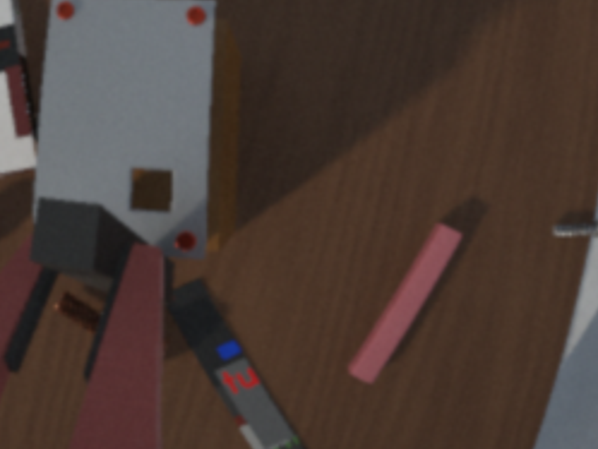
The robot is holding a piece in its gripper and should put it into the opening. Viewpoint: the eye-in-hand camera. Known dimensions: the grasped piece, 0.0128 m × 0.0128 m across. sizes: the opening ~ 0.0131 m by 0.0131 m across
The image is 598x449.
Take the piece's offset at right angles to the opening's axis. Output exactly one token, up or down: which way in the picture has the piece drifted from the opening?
down
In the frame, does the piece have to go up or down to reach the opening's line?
It has to go up in the frame.
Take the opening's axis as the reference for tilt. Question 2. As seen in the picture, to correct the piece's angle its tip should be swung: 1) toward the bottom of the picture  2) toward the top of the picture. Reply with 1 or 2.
2
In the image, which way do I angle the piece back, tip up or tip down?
Tip up
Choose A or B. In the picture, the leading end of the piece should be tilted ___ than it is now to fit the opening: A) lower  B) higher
B
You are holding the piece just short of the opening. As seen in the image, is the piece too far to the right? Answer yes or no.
Yes
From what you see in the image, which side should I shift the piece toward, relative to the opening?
The left
